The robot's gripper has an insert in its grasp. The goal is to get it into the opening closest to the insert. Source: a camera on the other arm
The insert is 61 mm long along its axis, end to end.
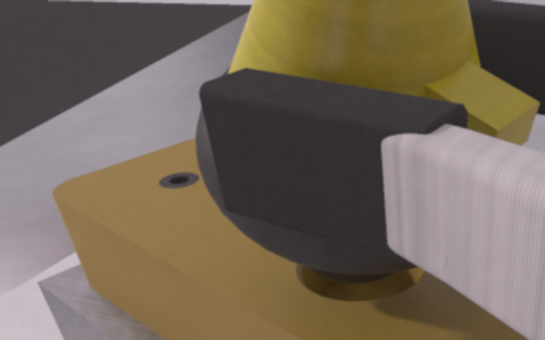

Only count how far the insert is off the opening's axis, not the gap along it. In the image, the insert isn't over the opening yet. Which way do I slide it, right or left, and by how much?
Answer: Right, 2 mm

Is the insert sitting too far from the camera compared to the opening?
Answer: No

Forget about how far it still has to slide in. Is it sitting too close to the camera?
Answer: Yes

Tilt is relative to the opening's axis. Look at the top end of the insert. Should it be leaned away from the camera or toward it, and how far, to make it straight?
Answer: Away from the camera, 17 degrees

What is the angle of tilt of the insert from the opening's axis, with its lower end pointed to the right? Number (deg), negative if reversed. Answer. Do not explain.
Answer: -7

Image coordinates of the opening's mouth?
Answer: (362, 263)

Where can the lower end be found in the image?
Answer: (353, 236)

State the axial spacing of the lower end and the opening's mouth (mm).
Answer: 9 mm

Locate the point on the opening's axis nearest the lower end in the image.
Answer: (359, 228)

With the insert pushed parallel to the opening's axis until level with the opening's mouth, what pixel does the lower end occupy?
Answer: (356, 271)
